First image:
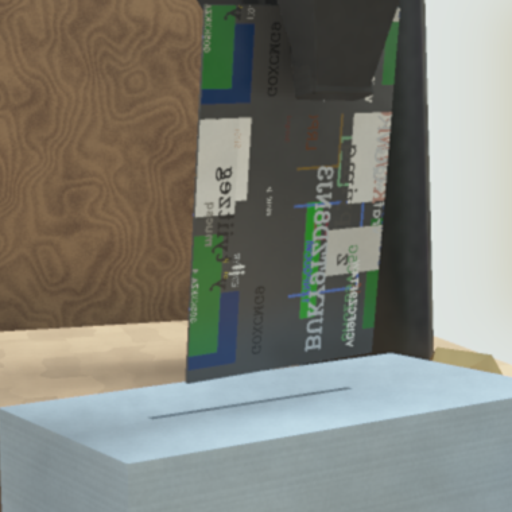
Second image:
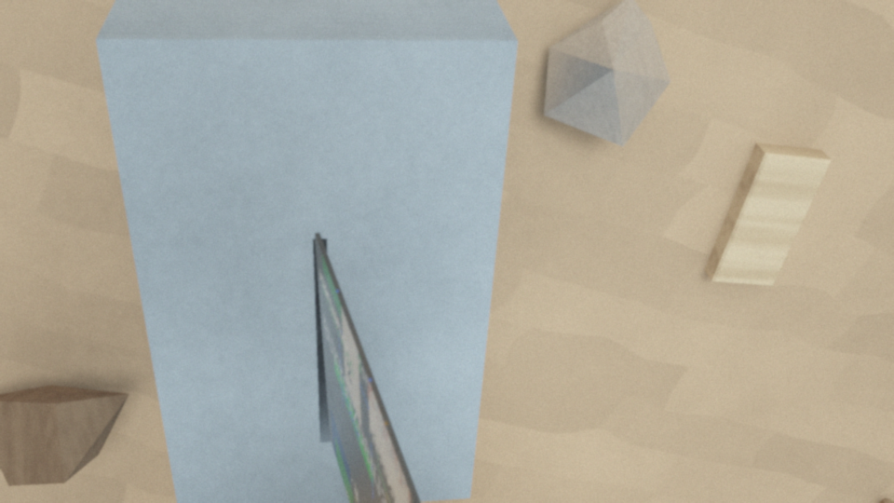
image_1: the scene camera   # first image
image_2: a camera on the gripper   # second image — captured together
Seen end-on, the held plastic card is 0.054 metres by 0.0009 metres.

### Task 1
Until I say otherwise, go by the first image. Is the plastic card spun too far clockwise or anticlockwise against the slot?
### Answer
anticlockwise

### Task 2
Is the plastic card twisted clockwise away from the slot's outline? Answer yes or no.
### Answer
No

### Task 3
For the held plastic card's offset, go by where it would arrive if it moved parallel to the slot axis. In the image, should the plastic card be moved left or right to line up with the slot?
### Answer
Left

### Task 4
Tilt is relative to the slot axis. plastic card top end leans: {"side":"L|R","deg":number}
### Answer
{"side":"R","deg":5.0}

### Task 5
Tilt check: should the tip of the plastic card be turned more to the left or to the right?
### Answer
right

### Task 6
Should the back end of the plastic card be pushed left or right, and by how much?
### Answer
Left, 5.0°

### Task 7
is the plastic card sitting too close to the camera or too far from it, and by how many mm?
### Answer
too far from the camera, 4 mm

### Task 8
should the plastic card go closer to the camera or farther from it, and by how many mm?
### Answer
closer to the camera, 4 mm

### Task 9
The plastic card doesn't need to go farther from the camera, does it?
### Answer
No, it doesn't.

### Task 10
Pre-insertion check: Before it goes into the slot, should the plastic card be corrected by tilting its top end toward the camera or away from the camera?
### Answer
Its top end should be tilted 9.8° away from the camera.

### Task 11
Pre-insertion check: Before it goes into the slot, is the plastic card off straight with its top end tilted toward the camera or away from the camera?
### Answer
Its top end is tilted 9.8° toward the camera.

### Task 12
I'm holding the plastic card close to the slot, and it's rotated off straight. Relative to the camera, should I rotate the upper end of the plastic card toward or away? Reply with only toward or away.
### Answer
away
